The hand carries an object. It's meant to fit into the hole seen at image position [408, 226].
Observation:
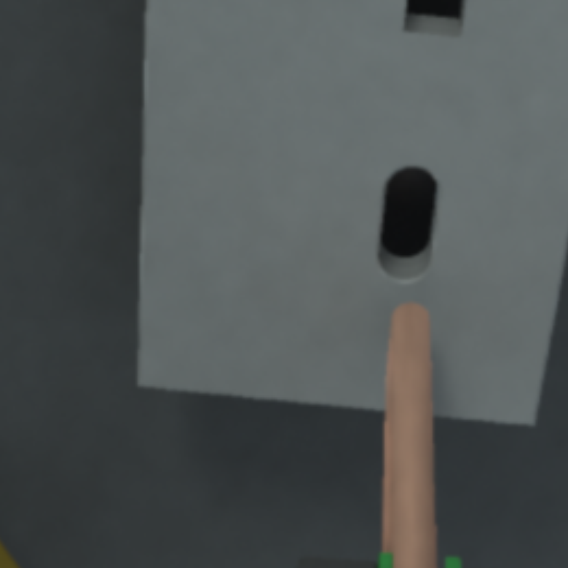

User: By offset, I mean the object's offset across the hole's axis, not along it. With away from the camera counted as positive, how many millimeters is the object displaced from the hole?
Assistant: 13.3 mm
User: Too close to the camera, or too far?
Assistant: Too far.
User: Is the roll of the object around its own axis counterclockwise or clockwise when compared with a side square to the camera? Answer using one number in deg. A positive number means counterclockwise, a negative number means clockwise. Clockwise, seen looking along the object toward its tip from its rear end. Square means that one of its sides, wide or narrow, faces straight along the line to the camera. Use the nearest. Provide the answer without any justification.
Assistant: -5
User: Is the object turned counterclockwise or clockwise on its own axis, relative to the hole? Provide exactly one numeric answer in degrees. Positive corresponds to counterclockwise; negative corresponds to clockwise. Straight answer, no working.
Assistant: 2
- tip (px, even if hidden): [407, 347]
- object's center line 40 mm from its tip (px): [408, 550]
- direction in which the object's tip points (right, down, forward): [0.03, -0.56, 0.83]
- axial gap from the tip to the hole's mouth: 4.4 mm
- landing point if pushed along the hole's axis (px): [407, 329]
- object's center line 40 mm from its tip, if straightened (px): [404, 551]
